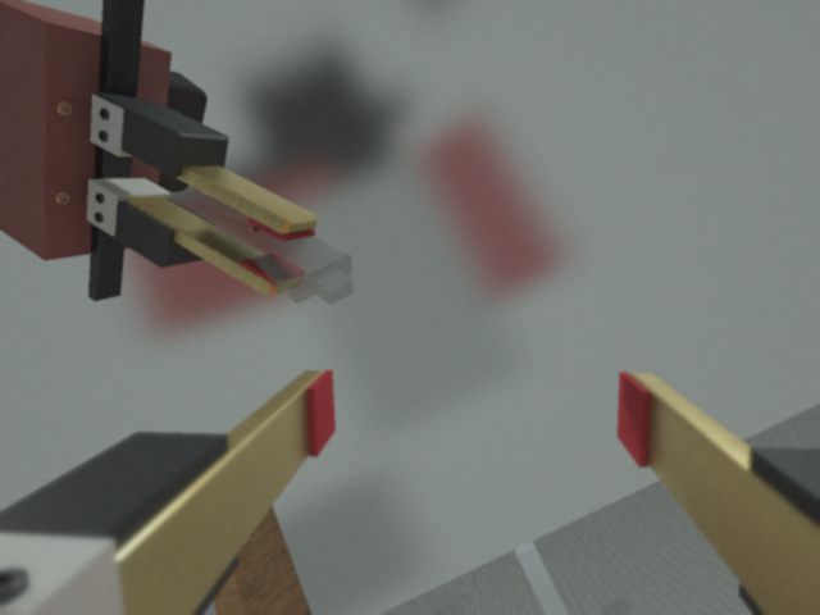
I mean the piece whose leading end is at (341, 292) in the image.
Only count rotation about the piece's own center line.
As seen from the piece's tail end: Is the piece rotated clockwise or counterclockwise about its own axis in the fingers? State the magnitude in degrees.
22° clockwise
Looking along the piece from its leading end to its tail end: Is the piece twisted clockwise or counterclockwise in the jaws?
counterclockwise
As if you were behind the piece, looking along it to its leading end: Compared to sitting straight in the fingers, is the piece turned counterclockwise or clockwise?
clockwise
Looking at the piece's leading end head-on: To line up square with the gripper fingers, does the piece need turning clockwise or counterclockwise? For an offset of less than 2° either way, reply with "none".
clockwise
